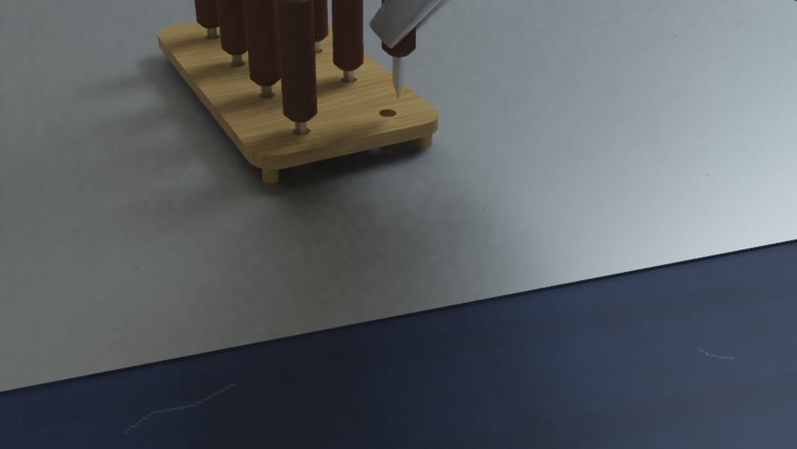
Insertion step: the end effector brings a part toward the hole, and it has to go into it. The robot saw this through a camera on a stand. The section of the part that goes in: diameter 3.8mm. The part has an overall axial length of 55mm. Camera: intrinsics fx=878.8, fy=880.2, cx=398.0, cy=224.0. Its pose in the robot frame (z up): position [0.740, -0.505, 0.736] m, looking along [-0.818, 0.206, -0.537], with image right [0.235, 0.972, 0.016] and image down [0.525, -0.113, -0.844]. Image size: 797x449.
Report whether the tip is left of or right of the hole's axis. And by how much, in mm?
Right, 3.4 mm
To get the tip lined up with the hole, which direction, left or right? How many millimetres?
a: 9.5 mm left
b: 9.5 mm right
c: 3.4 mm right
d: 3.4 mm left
d
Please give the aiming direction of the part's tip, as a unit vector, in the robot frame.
[0.01, 0.01, -1.00]
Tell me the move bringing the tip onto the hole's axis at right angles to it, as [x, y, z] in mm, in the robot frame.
[-2.7, -2.8, 0.0]
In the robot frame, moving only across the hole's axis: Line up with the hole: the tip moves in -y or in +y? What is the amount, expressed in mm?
-y, 2.8 mm
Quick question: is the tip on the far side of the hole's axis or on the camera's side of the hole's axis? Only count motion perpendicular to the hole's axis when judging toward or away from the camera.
Camera's side
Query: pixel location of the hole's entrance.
(387, 113)
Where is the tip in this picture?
(398, 98)
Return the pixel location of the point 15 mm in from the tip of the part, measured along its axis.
(398, 53)
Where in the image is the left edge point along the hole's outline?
(378, 113)
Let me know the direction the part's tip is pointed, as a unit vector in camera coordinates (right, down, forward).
[-0.01, 0.85, 0.53]
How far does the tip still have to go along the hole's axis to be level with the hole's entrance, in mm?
6.2 mm
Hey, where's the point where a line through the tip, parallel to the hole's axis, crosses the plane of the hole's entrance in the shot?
(398, 115)
